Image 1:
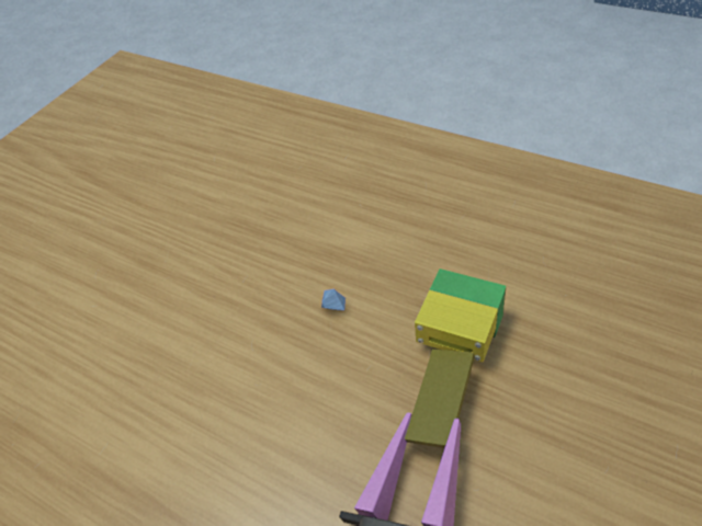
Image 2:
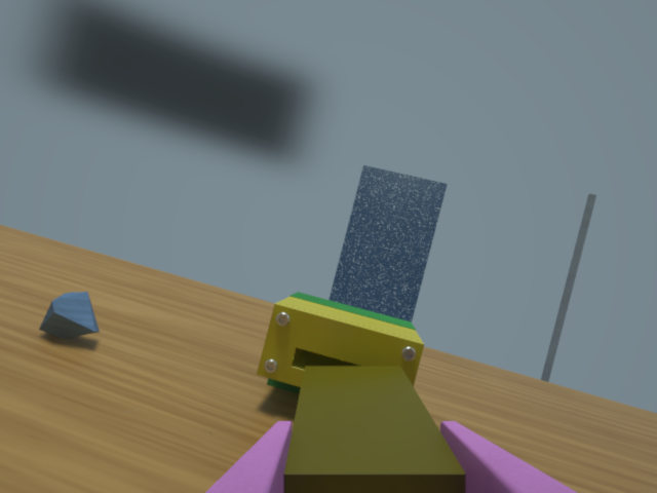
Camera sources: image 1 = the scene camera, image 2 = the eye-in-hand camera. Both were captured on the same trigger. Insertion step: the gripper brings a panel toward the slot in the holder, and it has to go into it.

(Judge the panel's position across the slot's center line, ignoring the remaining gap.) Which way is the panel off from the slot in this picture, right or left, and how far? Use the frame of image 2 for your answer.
Right, 5.7 mm
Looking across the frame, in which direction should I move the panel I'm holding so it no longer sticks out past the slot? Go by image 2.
To the left.
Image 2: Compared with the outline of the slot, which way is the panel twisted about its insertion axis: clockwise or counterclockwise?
It's twisted counterclockwise.
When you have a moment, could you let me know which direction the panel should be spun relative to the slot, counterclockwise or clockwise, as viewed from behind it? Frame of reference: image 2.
Clockwise
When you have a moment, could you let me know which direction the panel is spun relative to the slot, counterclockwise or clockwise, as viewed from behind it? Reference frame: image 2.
Counterclockwise
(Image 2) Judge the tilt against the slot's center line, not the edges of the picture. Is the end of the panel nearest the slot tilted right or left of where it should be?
left
